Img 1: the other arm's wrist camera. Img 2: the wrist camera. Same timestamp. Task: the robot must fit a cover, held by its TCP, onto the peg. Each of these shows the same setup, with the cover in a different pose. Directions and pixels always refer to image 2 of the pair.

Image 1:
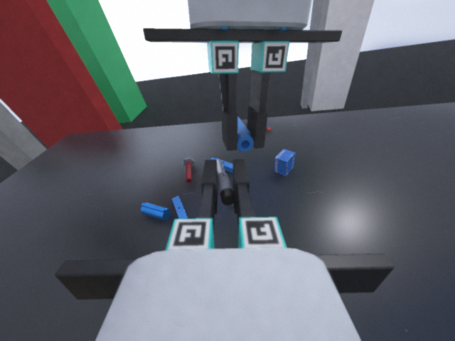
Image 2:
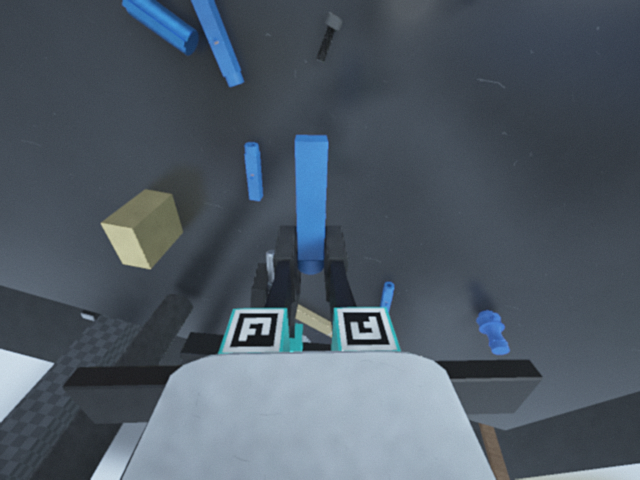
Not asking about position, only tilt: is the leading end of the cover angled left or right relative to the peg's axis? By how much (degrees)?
0 degrees

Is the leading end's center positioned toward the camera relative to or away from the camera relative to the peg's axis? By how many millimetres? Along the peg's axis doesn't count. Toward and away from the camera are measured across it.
16 mm toward

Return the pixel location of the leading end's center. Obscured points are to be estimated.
x=310, y=266

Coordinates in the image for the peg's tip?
x=271, y=251

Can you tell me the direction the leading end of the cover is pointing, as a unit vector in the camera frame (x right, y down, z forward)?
[-0.02, 0.84, 0.54]

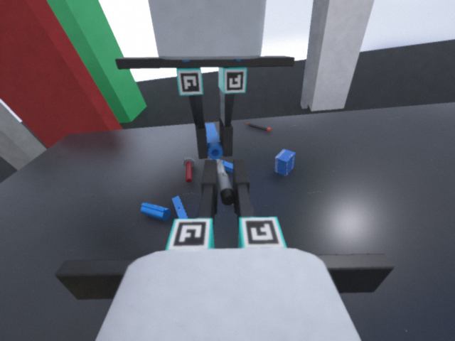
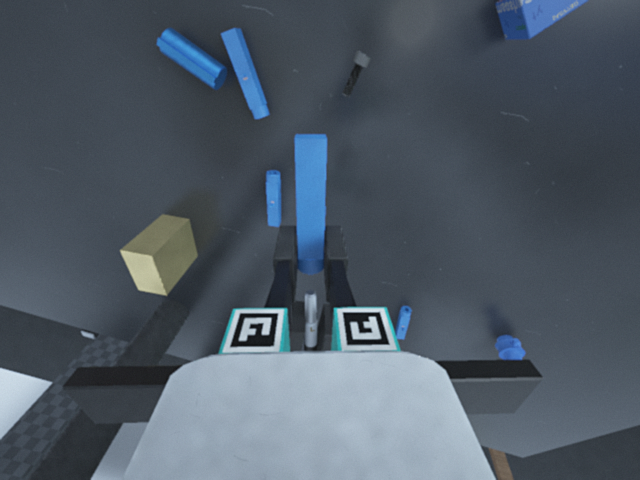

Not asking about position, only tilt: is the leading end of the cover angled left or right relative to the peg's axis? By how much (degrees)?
0 degrees

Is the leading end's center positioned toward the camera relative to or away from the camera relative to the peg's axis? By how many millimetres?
0 mm

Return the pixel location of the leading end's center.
x=310, y=266

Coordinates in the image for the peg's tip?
x=310, y=292

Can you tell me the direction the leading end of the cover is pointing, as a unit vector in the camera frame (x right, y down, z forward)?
[-0.02, 0.87, 0.49]
